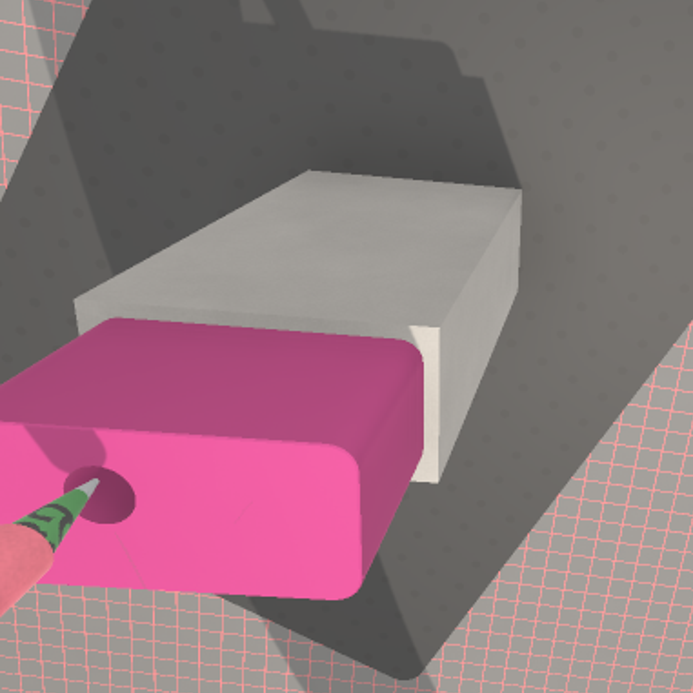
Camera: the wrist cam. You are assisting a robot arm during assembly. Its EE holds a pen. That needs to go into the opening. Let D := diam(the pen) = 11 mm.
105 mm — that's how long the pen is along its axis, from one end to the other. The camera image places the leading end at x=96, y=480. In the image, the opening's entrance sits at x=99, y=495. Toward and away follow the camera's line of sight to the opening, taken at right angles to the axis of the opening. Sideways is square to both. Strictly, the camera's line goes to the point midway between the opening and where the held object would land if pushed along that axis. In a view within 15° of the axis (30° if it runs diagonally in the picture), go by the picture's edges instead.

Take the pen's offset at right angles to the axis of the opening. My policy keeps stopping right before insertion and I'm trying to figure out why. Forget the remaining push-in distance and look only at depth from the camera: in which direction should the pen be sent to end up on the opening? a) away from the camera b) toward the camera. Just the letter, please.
a
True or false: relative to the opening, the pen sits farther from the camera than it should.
False
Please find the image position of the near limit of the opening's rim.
x=121, y=475
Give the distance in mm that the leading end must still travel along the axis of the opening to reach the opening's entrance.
0.2 mm
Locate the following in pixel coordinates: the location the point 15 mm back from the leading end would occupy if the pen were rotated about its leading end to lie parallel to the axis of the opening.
x=33, y=537
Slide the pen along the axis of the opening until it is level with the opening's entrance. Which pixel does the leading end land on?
x=96, y=480
